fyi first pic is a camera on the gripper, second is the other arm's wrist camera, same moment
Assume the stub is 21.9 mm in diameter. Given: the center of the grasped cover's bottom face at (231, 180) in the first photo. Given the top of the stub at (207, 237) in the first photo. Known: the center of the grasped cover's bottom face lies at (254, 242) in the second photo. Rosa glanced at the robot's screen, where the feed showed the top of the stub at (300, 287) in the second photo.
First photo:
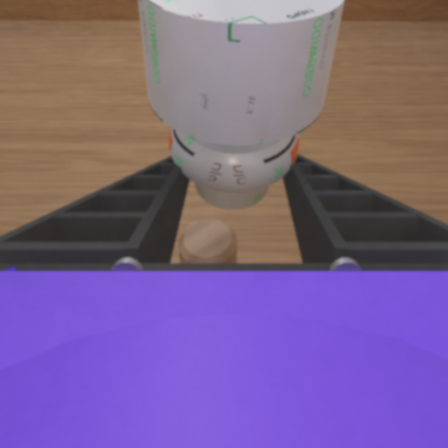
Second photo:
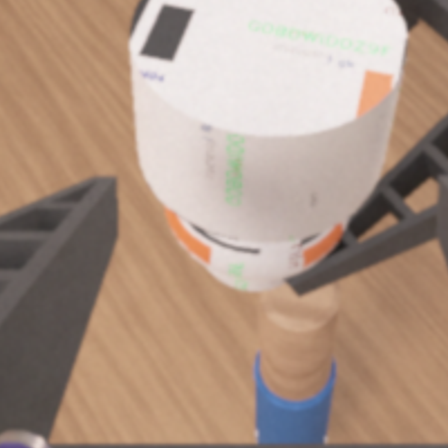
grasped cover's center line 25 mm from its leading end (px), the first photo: (234, 126)
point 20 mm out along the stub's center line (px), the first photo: (205, 196)
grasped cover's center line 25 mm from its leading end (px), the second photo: (258, 180)
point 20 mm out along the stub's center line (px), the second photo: (302, 251)
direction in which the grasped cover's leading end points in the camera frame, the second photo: [-0.06, 0.73, 0.68]
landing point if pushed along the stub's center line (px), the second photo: (255, 279)
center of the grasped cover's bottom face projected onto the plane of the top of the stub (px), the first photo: (232, 220)
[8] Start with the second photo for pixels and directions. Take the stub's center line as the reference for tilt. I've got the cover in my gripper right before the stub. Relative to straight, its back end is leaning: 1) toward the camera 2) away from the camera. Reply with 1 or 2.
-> 2
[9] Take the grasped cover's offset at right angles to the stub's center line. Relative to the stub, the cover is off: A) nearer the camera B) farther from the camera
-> B
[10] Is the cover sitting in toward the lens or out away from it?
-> out
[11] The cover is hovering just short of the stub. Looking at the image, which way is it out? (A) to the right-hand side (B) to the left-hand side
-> B
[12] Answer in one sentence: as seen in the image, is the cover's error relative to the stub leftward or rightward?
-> Its error is leftward.
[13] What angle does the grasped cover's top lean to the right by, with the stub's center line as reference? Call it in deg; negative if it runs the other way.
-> 3
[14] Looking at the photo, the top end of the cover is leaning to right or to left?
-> right
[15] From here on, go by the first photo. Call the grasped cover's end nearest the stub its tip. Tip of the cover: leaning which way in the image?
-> Left
